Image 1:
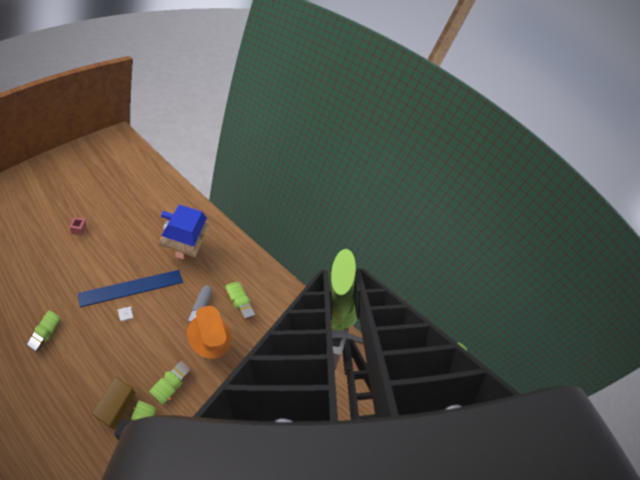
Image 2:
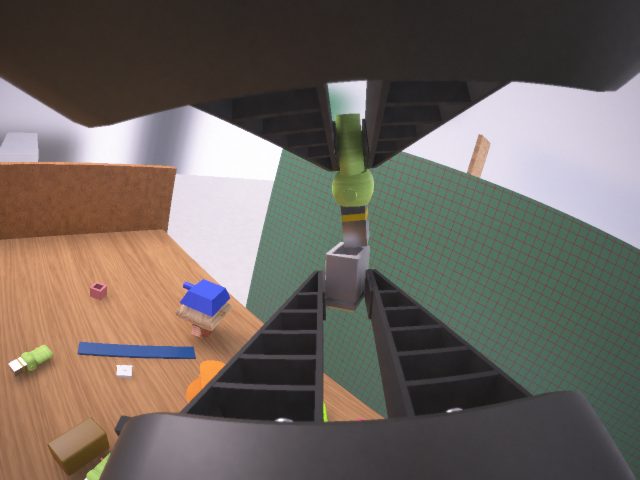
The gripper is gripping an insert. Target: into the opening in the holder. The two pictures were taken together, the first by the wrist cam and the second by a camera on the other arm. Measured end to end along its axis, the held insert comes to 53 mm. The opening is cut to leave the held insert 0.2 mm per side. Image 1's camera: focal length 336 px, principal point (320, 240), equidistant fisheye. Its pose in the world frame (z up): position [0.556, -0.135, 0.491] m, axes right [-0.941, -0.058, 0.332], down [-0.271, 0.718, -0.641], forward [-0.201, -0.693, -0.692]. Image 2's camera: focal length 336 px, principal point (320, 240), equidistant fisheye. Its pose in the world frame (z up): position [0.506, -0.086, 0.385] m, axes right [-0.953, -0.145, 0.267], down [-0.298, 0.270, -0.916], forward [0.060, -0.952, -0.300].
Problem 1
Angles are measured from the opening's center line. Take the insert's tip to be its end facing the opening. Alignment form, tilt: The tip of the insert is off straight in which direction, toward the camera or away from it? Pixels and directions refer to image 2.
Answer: The tip is off straight by 5° away from the camera.
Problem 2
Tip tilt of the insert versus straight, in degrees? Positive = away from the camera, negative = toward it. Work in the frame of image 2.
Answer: +5°
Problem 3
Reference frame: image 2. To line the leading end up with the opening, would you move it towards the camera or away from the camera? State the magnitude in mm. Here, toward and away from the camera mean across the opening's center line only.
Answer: Towards, 4 mm
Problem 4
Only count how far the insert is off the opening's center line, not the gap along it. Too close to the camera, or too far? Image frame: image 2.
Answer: Too far.
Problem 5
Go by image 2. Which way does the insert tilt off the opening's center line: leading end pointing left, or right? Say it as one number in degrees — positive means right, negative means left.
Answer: 7
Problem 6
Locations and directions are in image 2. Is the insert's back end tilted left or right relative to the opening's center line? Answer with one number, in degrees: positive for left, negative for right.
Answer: 7
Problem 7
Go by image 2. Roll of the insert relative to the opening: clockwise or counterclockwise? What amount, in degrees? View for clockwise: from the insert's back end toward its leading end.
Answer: Counterclockwise, 8°
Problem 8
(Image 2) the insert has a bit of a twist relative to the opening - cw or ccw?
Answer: ccw
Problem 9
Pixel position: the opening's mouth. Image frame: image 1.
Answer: (333, 335)
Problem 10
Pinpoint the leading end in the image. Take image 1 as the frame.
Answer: (340, 326)
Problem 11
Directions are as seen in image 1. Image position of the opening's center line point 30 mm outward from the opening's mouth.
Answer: (341, 304)
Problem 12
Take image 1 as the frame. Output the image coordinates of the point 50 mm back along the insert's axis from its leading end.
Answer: (343, 274)
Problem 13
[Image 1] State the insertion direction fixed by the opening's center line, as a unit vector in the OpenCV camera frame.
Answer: [-0.09, 0.69, 0.72]
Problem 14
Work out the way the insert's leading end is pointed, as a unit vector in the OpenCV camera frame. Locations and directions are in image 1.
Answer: [0.03, 0.63, 0.77]
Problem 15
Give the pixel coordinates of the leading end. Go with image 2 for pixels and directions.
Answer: (357, 242)
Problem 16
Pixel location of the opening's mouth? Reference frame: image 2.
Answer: (349, 249)
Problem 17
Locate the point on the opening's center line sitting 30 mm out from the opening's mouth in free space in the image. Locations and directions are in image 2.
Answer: (352, 177)
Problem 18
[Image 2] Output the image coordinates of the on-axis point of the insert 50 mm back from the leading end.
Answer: (348, 121)
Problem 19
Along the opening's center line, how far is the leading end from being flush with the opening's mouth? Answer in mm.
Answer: 2 mm
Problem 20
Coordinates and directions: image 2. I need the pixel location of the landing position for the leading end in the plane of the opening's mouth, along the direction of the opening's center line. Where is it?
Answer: (357, 247)
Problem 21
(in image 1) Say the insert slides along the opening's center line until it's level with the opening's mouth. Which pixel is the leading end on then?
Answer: (339, 329)
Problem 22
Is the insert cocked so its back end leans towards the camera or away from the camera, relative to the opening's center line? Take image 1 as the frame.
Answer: Towards
